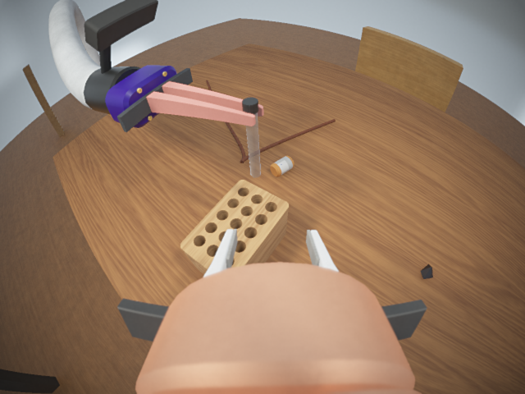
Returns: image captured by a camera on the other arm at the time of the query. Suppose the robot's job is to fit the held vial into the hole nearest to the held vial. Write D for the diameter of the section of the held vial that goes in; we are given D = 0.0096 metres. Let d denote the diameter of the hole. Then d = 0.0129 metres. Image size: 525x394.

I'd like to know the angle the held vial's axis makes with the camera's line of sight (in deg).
42°
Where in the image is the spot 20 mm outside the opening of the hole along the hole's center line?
(255,187)
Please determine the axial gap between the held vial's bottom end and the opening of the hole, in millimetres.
37.8 mm
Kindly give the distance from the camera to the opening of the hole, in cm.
25.3 cm
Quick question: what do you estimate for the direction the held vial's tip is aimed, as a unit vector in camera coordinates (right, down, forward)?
[0.03, 0.60, 0.80]
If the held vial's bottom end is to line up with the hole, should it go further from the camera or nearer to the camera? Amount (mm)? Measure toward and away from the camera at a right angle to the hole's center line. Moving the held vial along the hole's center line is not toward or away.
Nearer, 1.6 mm
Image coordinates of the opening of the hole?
(256,199)
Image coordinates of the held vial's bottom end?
(255,174)
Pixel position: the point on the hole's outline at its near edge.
(257,204)
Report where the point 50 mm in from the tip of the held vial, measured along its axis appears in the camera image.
(252,132)
